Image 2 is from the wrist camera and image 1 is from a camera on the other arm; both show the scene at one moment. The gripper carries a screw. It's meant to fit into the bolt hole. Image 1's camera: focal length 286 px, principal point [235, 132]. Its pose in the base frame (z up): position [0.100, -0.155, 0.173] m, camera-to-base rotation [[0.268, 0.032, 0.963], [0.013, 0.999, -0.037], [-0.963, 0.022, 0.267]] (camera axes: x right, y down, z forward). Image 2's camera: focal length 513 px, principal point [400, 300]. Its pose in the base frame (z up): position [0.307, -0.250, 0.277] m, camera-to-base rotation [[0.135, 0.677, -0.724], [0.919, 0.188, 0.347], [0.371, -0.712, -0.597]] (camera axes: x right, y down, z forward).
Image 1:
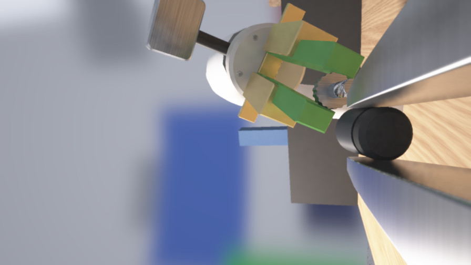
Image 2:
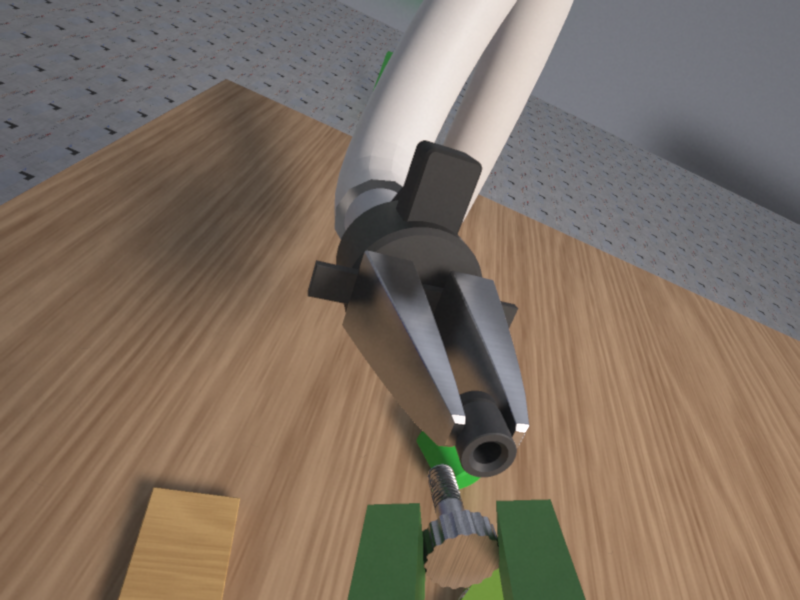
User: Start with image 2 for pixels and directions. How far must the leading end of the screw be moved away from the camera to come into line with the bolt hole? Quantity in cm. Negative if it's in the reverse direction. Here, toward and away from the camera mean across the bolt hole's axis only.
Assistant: 0.95

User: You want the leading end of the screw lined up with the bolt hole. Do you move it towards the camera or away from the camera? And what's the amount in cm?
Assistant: Away, 0.95 cm
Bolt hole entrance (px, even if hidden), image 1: [357, 129]
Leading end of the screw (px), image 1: [352, 87]
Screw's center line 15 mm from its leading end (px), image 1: [339, 89]
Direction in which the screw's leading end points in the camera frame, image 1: [0.01, 0.07, -1.00]
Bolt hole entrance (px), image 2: [488, 456]
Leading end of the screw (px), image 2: [440, 474]
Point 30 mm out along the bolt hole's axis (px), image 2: [520, 537]
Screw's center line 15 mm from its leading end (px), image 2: [451, 516]
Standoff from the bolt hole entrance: 0.98 cm
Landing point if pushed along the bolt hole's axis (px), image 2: [433, 450]
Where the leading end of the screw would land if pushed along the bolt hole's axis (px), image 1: [361, 85]

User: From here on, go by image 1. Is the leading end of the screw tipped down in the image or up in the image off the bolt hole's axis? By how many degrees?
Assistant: 0°
